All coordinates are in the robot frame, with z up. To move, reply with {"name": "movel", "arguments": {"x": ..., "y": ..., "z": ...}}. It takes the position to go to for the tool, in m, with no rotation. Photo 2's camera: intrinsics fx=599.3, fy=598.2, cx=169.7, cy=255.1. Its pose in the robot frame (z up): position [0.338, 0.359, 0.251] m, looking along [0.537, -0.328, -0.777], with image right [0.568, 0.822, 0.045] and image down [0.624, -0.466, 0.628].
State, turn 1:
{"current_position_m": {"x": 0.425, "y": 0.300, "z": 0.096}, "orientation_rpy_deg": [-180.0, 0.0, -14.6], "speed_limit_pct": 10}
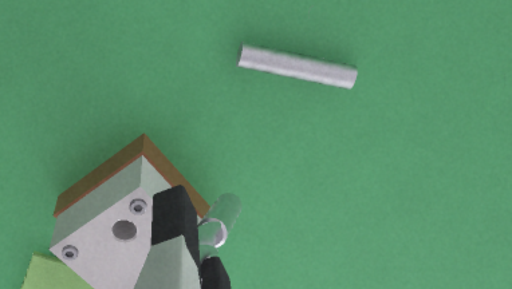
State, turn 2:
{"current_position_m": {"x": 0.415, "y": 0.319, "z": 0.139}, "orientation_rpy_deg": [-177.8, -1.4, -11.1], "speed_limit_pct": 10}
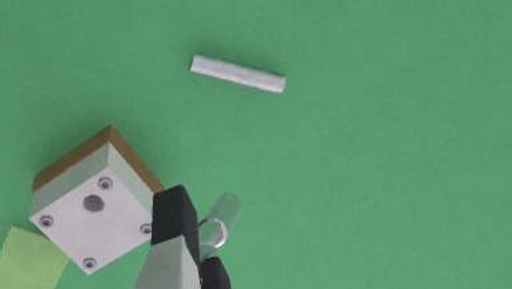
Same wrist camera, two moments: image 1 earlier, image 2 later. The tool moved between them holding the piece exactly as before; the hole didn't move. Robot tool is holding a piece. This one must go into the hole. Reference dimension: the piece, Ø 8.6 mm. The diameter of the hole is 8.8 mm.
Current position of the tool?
{"x": 0.415, "y": 0.319, "z": 0.139}
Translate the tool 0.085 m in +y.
{"name": "movel", "arguments": {"x": 0.415, "y": 0.404, "z": 0.139}}
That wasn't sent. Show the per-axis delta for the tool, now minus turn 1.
{"x": -0.010, "y": 0.019, "z": 0.043}
